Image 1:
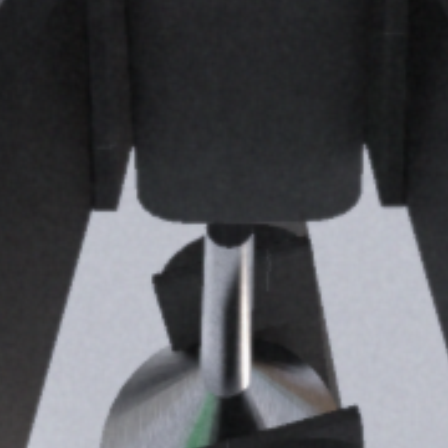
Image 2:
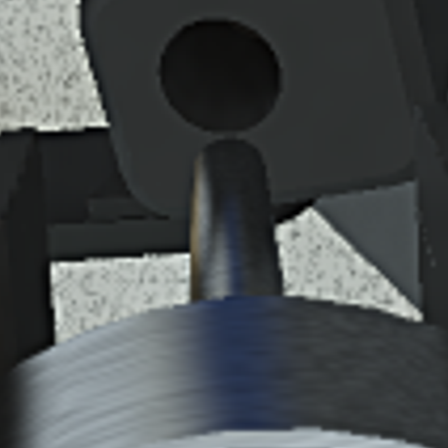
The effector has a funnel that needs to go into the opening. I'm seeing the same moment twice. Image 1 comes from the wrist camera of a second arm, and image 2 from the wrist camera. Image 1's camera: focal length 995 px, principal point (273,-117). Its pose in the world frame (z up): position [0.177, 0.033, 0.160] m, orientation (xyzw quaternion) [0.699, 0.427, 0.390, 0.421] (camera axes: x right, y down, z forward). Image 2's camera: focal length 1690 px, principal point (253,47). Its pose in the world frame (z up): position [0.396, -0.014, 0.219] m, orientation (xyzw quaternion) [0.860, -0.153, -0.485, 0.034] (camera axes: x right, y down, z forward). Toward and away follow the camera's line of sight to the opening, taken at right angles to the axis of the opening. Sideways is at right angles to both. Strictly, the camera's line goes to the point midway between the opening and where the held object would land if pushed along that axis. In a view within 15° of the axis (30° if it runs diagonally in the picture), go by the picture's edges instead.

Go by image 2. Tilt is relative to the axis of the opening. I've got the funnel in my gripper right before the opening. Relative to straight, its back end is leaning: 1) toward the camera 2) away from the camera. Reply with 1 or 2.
1

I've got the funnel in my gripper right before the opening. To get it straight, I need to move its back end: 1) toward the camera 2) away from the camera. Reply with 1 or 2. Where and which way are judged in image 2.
2

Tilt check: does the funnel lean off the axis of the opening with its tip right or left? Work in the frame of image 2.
Left

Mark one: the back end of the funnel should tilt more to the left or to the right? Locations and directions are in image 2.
left

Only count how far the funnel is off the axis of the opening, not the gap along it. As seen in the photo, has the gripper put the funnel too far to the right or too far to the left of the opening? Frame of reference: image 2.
It has put it too far to the right.

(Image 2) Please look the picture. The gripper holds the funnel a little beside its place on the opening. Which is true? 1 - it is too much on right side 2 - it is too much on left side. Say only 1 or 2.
1

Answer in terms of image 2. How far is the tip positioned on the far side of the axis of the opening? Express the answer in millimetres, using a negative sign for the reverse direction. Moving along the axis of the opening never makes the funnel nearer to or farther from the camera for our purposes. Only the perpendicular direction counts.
1.6
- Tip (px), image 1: (229,227)
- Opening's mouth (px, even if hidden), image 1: (261,161)
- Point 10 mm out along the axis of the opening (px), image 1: (261,233)
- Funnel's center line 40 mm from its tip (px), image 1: (224,404)
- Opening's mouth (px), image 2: (220,76)
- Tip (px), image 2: (229,171)
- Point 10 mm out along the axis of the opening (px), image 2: (194,126)
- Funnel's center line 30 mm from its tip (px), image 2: (242,384)
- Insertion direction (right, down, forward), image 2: [0.17, -0.35, 0.92]
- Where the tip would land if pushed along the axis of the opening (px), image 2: (255,113)
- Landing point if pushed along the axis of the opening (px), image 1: (228,148)
